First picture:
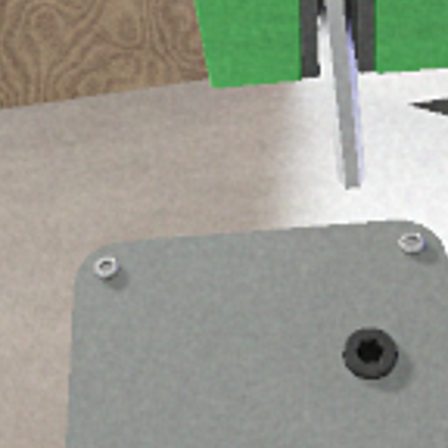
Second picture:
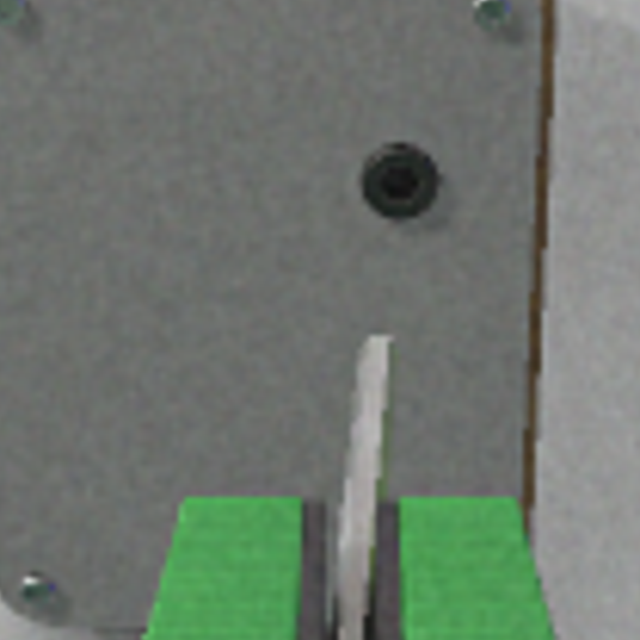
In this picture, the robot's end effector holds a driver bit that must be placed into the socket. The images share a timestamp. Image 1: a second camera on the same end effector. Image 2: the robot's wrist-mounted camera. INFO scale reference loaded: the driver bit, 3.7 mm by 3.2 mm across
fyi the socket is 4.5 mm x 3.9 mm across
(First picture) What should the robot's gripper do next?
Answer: Swing the driver bit's back end 3 degrees right and 8 degrees away from the camera, pivoting on its leading end. Shift the driver bit 3 mm right and 1 mm toward the camera. Then slide it straight in.
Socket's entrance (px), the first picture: (370, 350)
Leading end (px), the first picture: (351, 178)
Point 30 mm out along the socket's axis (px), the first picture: (372, 243)
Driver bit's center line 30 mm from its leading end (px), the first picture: (338, 51)
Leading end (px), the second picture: (379, 348)
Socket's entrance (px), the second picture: (399, 185)
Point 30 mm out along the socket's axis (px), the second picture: (405, 303)
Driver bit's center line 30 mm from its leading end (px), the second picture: (360, 554)
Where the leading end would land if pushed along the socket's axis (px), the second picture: (376, 172)
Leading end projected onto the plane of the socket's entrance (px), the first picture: (352, 343)
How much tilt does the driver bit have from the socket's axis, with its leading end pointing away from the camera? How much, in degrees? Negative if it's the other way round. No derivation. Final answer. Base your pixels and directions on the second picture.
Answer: -8
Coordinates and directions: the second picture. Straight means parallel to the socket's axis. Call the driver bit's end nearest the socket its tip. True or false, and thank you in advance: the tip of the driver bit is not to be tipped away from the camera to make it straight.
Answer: False
